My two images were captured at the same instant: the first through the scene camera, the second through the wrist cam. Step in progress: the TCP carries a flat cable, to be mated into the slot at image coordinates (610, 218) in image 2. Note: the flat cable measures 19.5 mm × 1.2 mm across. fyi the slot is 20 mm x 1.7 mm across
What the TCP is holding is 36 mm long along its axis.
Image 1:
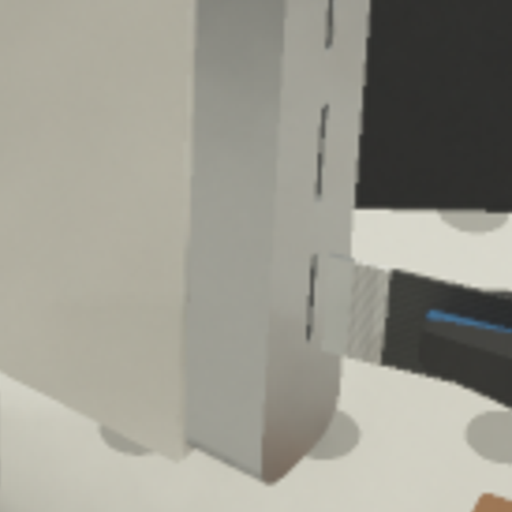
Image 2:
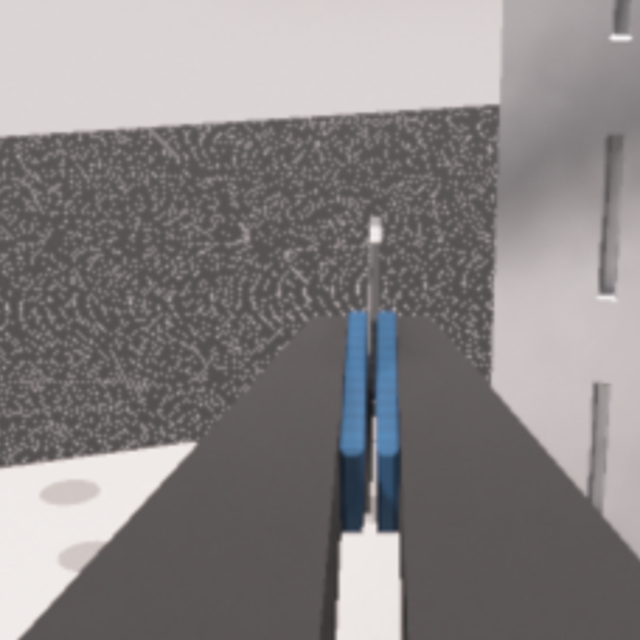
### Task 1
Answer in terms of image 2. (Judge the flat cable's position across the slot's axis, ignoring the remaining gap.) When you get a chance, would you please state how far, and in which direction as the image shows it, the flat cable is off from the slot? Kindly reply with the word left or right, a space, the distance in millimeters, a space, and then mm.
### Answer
left 25 mm
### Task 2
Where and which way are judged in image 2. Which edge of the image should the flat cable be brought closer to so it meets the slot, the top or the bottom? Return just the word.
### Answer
top
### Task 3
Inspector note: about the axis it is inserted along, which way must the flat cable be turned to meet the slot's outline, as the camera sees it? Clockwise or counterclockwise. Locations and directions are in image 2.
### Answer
counterclockwise
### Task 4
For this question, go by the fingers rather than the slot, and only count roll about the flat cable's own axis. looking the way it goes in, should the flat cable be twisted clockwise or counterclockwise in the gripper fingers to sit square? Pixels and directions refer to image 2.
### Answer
counterclockwise
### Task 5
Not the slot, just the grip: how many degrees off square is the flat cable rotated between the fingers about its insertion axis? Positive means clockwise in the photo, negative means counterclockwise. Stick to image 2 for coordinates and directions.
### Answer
2°
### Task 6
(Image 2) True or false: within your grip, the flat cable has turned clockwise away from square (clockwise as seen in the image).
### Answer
True
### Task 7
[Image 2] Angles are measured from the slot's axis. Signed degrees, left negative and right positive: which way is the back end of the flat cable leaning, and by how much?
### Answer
+16°
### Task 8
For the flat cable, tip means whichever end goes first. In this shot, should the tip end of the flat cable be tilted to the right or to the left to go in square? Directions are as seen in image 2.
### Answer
It should be tilted to the right.
